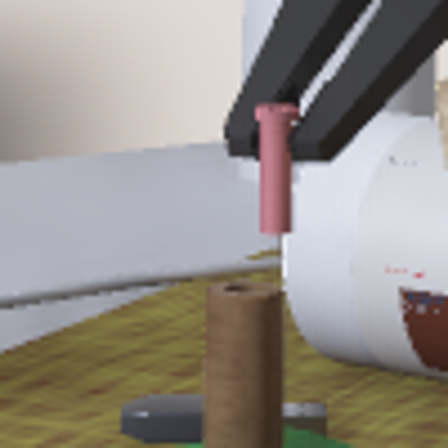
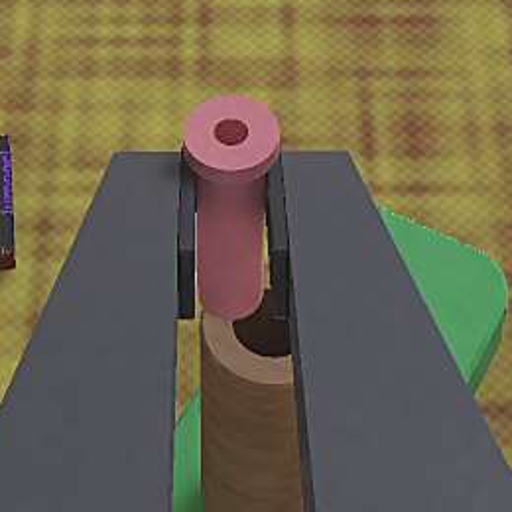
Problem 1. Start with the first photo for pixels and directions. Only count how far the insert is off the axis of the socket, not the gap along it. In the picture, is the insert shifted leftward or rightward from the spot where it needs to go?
It's shifted rightward.
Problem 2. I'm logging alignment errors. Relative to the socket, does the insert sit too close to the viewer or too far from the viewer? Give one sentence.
It sits too far from the viewer.
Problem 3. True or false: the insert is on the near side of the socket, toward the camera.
False
